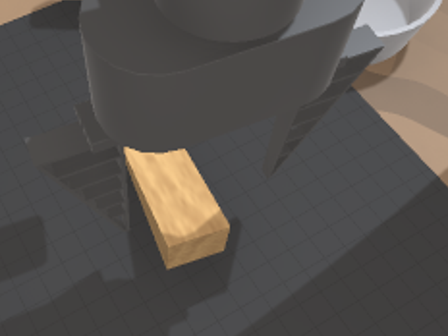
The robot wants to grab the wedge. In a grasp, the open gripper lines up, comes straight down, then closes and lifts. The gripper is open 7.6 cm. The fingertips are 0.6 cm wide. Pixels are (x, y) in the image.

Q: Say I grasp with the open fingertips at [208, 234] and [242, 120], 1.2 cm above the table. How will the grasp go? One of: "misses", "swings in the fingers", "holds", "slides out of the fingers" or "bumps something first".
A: bumps something first
